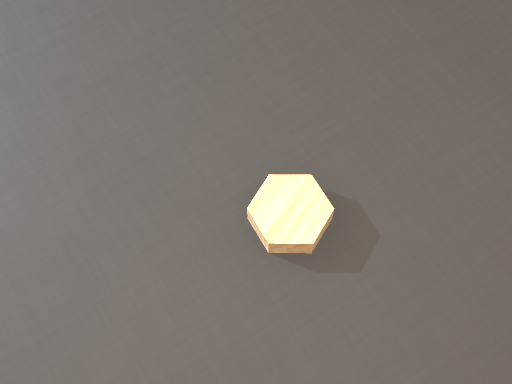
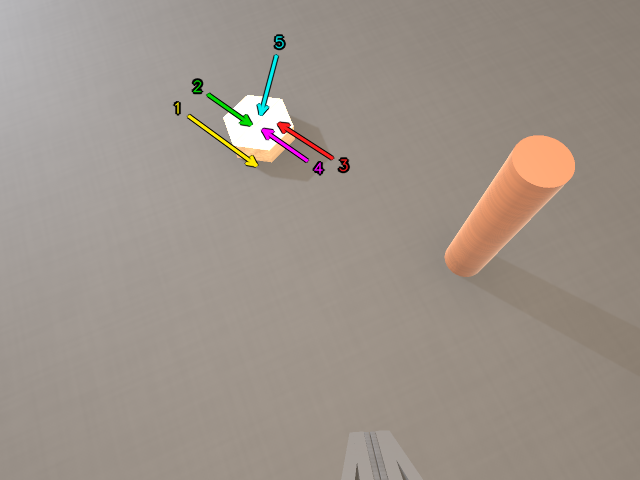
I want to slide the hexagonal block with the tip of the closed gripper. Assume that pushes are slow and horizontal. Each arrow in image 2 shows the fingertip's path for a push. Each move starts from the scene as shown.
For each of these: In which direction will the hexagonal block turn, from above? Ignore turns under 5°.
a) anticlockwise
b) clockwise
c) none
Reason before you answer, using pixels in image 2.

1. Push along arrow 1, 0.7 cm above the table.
Center of mass: (259, 128)
Path: (189, 116) to (255, 164)
Looking along the push, its line passes 2.4 cm right of the center of mass.
Pushing on the right turns it counterclockwise.
Answer: a

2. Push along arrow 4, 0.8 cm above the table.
Center of mass: (259, 128)
Path: (306, 160) to (263, 130)
The line of the push goes through the center of mass.
That leaves almost no lever to turn it.
Answer: c
